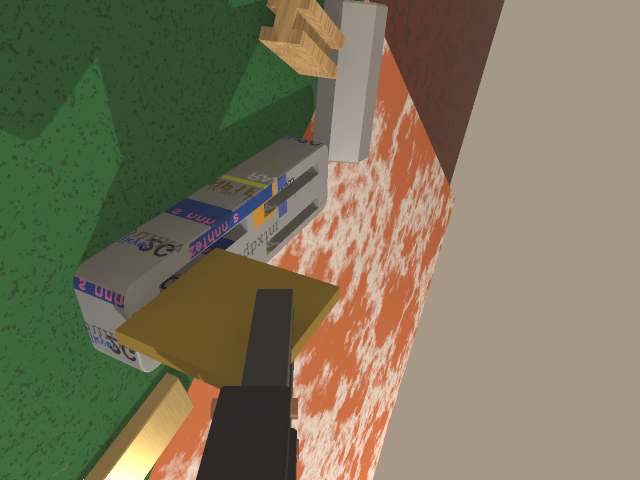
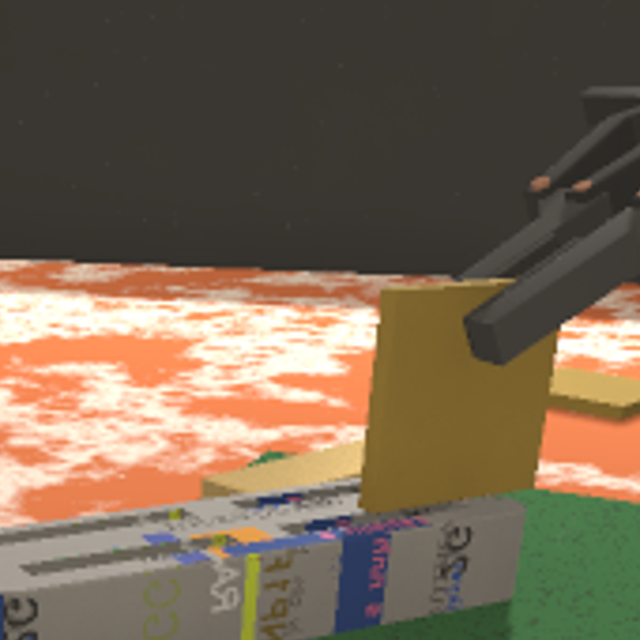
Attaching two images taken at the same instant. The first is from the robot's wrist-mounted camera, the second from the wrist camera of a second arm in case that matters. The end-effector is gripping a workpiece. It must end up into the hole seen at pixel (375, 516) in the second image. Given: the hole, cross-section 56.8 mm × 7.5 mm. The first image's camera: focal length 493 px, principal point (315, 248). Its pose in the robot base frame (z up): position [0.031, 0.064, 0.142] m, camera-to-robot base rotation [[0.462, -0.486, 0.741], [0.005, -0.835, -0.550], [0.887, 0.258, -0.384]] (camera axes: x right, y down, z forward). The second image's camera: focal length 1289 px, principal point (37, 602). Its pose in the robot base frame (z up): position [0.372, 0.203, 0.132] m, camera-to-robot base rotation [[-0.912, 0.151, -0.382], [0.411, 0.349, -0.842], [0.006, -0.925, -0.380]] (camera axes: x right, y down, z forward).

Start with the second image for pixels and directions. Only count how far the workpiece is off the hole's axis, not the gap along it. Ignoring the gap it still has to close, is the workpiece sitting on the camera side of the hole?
No
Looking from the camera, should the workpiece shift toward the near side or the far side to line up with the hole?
Near side
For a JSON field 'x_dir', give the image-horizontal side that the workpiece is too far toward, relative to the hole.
right
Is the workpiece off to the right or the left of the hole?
It's off to the right.
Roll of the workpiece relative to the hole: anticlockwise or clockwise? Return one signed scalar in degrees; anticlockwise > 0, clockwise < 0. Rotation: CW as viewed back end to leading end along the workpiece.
1
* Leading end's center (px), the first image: (172, 290)
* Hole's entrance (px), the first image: (208, 255)
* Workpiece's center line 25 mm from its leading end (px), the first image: (226, 310)
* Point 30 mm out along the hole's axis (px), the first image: (270, 275)
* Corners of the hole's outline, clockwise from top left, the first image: (158, 285), (246, 217), (247, 231), (162, 301)
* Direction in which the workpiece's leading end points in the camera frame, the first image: [-0.89, -0.26, 0.39]
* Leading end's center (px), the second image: (448, 498)
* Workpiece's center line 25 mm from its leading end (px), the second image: (460, 406)
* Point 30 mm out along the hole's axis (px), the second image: (388, 403)
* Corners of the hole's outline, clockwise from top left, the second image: (275, 526), (451, 499), (471, 507), (292, 535)
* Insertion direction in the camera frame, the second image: [-0.01, 0.92, 0.38]
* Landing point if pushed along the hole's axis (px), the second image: (447, 504)
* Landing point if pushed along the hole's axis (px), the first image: (168, 289)
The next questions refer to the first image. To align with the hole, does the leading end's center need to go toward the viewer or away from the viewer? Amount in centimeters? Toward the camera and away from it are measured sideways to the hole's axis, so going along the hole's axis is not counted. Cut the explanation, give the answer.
Away, 1.68 cm
